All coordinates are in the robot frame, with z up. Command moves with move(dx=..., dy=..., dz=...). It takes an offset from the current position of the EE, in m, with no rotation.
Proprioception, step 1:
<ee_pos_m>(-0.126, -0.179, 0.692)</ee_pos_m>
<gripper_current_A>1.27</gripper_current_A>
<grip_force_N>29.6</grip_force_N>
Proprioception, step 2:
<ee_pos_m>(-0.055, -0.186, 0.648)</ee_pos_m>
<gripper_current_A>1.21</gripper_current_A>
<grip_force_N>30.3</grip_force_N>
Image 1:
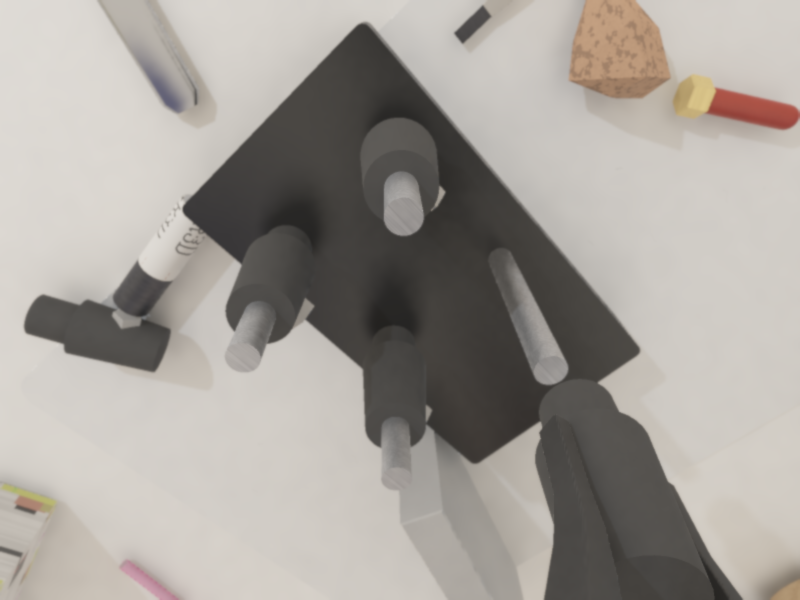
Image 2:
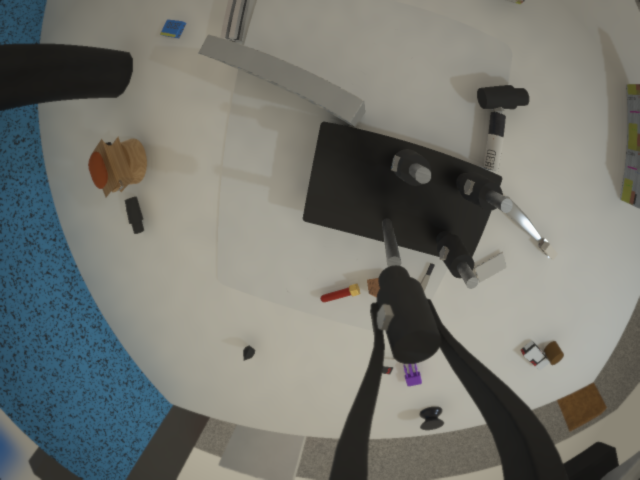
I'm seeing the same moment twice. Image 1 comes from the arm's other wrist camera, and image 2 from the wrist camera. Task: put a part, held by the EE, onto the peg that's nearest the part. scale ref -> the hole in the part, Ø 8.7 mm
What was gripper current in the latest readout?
1.21 A
